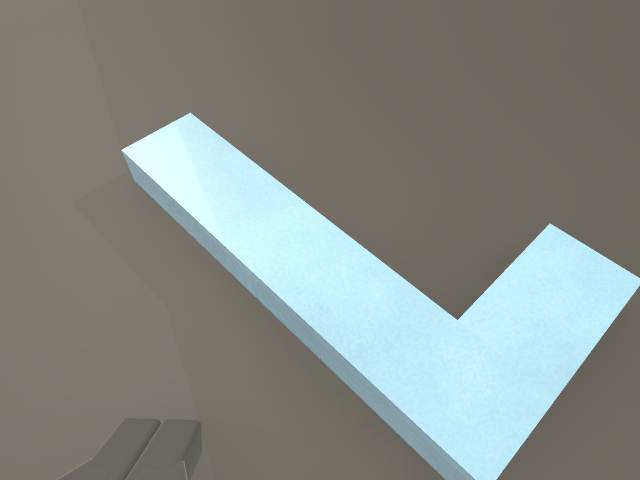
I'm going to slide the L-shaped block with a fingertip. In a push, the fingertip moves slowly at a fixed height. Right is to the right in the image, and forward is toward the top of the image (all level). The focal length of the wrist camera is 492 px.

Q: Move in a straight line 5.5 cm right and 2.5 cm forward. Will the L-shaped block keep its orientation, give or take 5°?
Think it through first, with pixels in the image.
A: The push goes from (162, 437) to (397, 334).
In the image, it goes mostly right.
The center of mass is at (355, 276).
The push's line passes below the center of mass.
Pushing right, below the center of mass, turns it counterclockwise.
Answer: No
